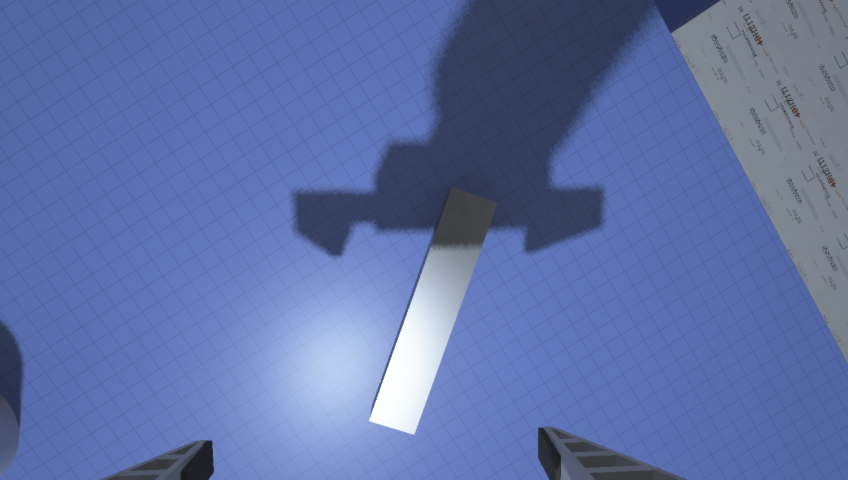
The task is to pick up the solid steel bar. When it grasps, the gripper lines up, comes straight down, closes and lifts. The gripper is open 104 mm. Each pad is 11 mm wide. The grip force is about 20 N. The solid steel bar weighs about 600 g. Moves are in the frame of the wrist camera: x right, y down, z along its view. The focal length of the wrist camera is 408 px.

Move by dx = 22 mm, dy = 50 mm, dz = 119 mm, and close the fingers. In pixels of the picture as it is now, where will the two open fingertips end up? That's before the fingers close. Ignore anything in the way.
[350, 433] and [519, 427]

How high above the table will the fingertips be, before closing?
10 mm

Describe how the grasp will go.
A finger catches its edge, and pushes it aside.

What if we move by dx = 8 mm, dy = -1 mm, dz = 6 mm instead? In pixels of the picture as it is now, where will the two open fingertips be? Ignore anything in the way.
[246, 443] and [556, 431]

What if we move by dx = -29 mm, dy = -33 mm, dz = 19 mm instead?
[160, 337] and [446, 329]

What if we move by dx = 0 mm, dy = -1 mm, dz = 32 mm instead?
[255, 410] and [515, 401]

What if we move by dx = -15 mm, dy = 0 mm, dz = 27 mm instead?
[211, 418] and [481, 408]

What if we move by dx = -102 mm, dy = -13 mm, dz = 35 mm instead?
[4, 378] and [267, 369]
